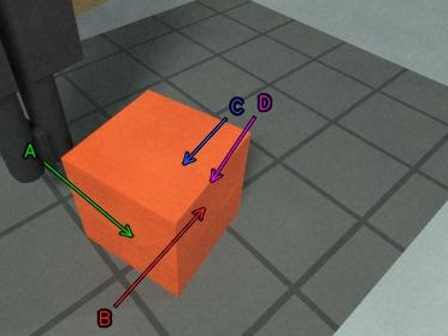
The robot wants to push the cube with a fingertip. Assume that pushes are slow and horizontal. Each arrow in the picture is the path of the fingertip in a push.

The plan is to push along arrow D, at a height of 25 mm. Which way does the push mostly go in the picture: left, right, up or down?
down

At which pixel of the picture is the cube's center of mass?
[162, 188]

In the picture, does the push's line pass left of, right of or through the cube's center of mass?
Right of it

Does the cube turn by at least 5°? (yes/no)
yes
